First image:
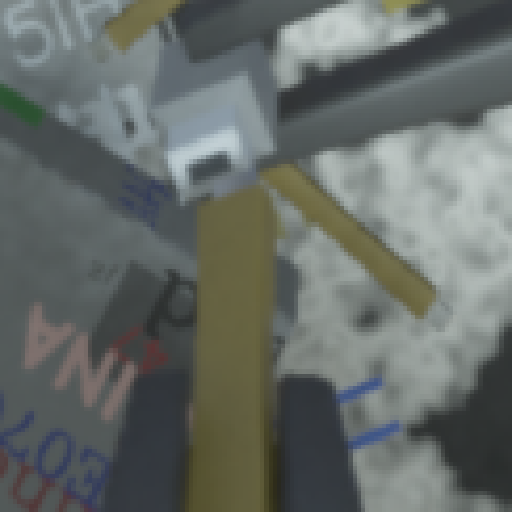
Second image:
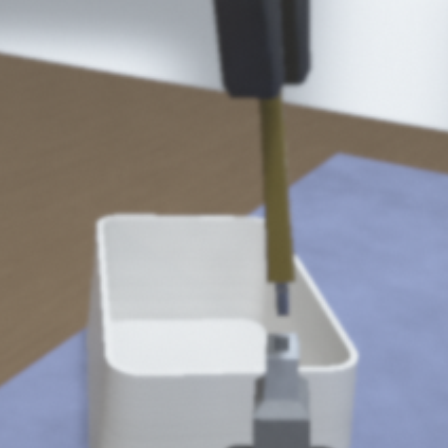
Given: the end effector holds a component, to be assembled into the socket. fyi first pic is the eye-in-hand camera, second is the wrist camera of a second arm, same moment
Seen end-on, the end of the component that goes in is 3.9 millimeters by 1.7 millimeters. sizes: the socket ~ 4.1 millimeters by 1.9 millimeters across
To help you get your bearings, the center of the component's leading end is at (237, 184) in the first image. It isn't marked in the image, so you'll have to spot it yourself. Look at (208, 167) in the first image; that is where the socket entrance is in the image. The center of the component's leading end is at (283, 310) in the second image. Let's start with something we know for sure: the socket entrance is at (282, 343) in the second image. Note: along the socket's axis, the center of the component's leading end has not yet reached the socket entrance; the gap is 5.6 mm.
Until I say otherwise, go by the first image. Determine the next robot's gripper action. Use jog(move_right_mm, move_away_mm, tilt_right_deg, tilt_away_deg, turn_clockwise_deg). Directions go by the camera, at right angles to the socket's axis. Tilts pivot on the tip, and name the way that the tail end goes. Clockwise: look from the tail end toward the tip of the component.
jog(-2.6, 1.4, -2, -4, 0)

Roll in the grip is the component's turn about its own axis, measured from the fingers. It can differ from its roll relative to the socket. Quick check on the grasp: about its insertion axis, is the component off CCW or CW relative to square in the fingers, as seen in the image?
CCW

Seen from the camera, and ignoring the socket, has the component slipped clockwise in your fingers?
No
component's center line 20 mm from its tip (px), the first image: (234, 334)
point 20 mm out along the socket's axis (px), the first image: (196, 290)
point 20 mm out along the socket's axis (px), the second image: (283, 191)
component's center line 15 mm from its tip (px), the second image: (276, 193)
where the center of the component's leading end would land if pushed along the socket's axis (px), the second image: (283, 354)
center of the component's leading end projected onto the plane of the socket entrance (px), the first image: (239, 153)
